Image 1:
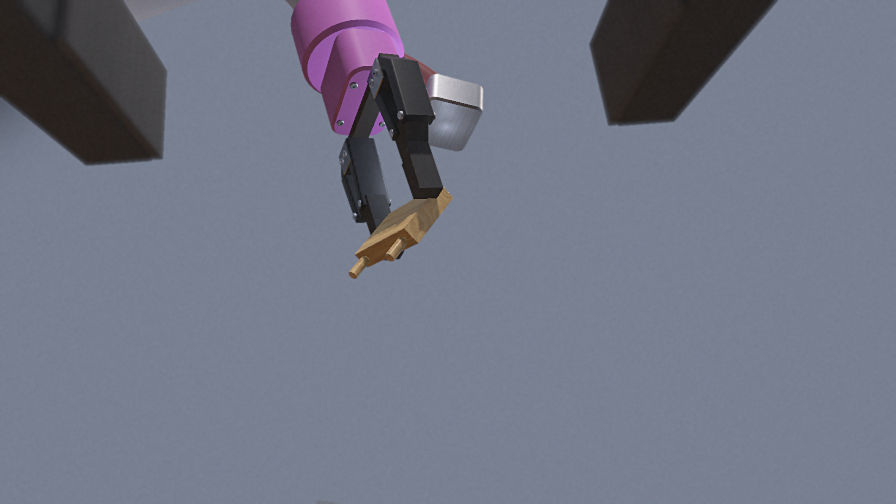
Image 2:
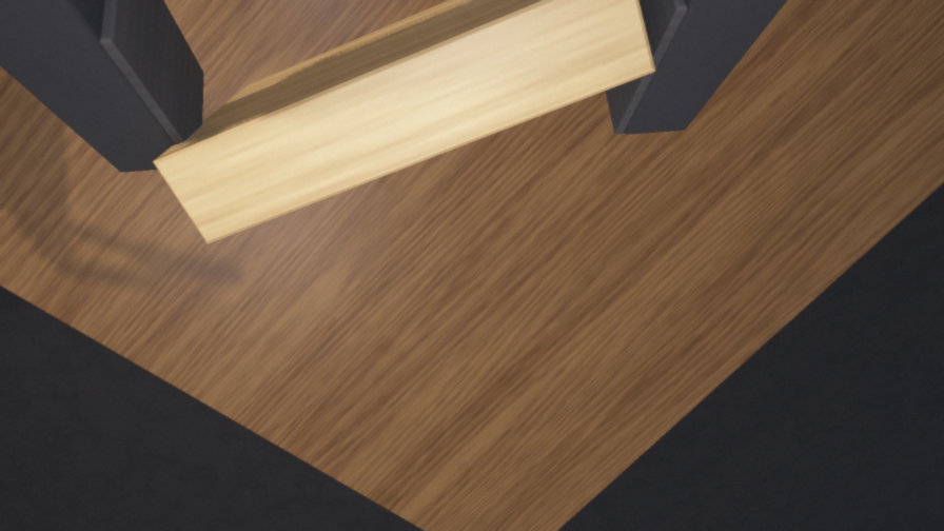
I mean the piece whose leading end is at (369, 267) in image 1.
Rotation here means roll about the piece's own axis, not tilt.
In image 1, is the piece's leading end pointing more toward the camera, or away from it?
toward
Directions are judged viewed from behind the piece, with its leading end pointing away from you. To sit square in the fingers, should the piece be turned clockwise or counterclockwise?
clockwise
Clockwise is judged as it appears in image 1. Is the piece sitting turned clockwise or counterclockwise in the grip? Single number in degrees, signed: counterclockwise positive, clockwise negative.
-18.9
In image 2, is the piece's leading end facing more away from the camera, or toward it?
away
